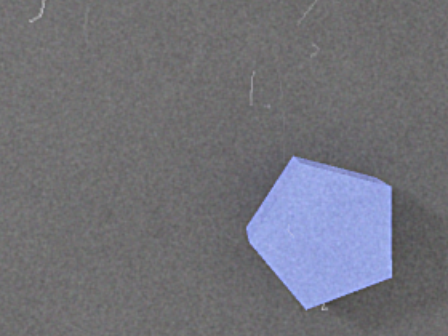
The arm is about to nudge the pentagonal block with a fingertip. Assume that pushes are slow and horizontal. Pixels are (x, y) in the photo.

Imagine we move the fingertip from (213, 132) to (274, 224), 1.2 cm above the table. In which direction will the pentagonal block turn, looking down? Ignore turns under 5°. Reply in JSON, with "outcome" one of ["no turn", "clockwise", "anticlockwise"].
{"outcome": "anticlockwise"}
